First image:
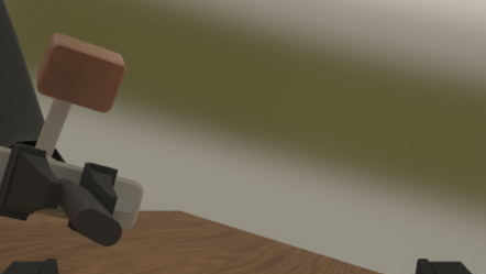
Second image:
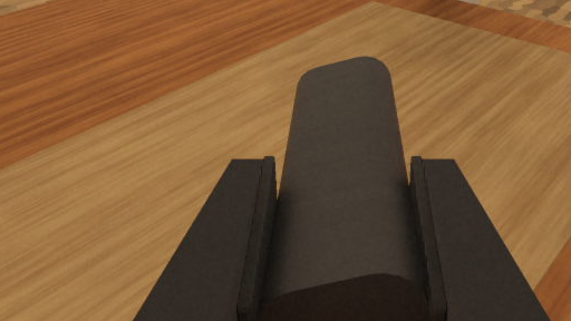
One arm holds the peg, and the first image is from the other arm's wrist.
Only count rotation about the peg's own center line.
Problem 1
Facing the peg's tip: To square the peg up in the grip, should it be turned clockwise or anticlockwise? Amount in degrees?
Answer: 15 degrees anticlockwise
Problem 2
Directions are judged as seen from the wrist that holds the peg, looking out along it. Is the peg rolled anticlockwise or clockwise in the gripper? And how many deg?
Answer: 15 degrees anticlockwise
